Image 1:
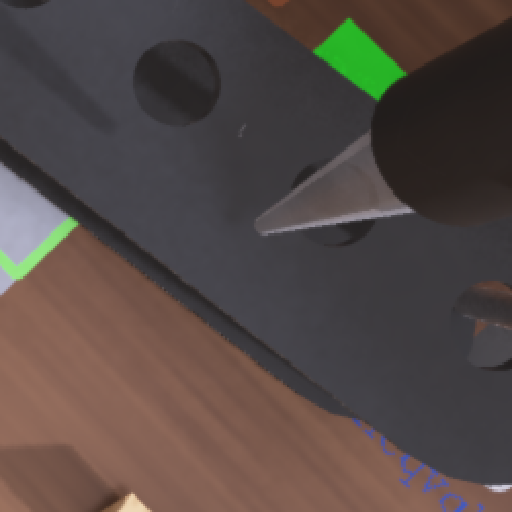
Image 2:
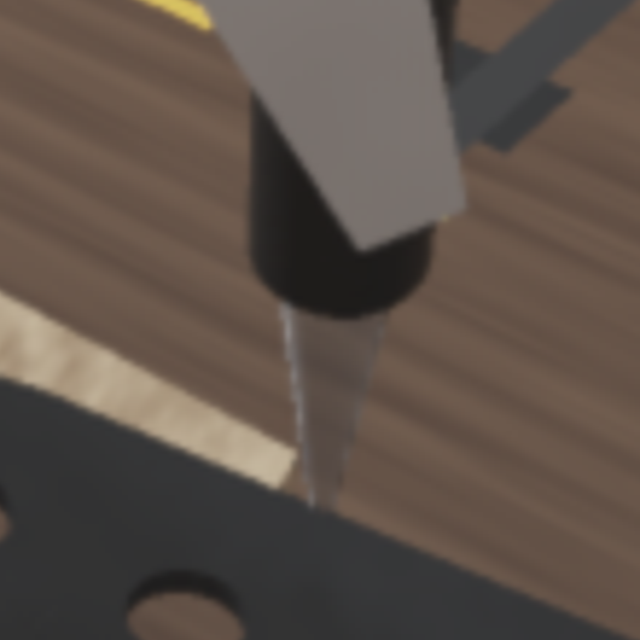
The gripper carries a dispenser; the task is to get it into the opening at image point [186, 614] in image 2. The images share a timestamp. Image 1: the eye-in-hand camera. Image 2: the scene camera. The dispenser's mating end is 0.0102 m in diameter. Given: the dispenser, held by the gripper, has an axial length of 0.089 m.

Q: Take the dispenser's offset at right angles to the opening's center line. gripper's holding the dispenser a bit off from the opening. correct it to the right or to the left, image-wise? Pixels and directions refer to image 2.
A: to the left

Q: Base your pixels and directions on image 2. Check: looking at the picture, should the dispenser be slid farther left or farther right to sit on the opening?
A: Farther left

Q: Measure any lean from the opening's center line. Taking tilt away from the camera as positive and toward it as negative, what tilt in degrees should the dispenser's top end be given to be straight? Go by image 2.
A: +15°

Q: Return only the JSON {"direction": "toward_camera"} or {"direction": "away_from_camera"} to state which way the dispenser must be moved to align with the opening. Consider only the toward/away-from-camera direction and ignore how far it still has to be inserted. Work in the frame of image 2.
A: {"direction": "toward_camera"}

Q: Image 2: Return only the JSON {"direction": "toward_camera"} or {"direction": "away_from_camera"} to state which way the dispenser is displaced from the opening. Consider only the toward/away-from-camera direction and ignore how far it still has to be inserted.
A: {"direction": "away_from_camera"}

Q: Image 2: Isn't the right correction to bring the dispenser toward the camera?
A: Yes

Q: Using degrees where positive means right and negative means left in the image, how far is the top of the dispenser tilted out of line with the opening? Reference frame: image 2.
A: -2°

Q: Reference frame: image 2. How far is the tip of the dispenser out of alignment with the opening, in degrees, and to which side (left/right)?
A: 2 degrees, right

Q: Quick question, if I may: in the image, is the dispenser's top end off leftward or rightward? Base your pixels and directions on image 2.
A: It is off 2° leftward.
